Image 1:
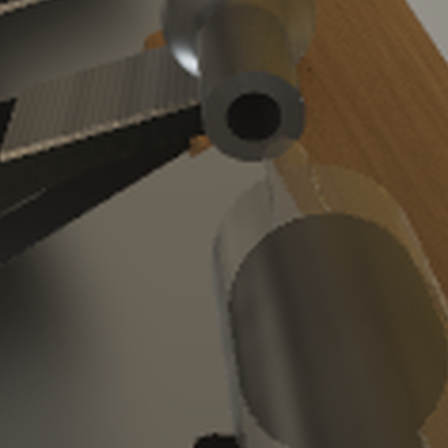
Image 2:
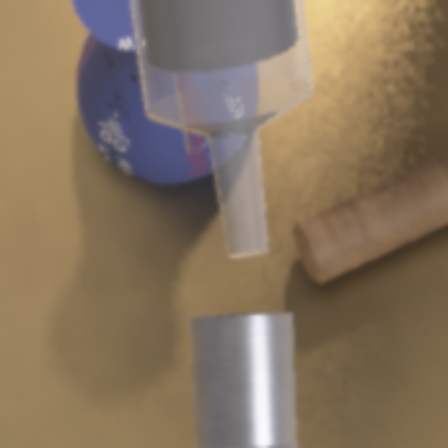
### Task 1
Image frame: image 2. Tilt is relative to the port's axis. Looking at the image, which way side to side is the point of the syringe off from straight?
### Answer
Right
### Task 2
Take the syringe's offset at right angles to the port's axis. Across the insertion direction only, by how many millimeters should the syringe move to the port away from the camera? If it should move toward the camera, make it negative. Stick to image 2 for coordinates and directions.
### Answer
-2.2 mm
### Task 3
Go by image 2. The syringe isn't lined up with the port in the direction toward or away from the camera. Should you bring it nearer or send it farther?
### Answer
Nearer
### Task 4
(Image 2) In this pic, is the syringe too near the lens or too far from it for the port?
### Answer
Too far
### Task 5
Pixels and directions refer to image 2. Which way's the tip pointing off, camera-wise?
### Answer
Toward the camera.
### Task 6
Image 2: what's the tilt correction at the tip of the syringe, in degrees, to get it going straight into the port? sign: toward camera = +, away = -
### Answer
-5°
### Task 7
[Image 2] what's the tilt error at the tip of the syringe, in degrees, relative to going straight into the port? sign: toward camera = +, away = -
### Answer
+5°
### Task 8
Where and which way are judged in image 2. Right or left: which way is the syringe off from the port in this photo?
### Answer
It's off to the right.
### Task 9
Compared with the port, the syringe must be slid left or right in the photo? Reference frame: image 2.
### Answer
Left
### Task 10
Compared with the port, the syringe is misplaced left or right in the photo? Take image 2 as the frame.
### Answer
Right
